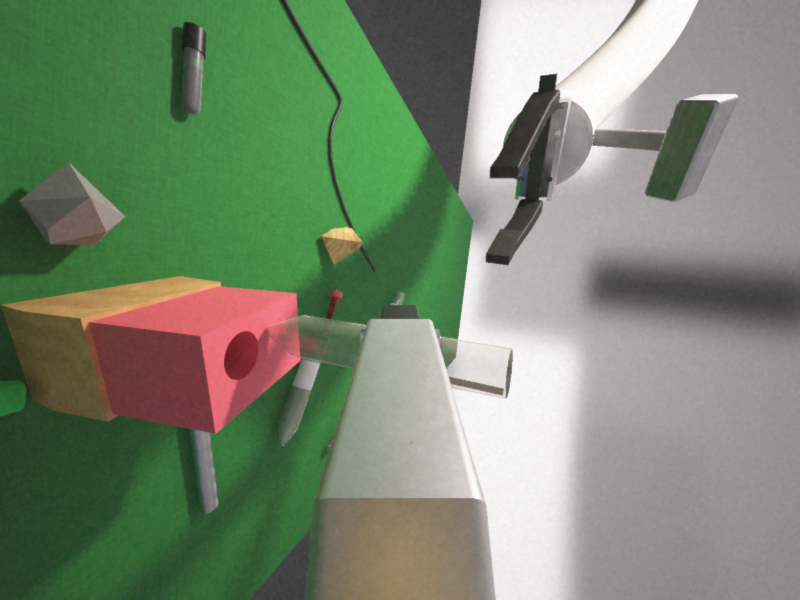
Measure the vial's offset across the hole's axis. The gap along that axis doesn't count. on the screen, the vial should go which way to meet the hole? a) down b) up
a
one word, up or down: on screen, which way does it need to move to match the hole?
down
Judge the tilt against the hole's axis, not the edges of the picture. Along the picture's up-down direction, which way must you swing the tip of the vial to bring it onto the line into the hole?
Downward
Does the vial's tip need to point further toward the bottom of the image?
Yes
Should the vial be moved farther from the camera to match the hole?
No
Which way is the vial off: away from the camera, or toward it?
away
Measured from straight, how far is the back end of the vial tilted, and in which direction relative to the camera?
4°, toward the camera
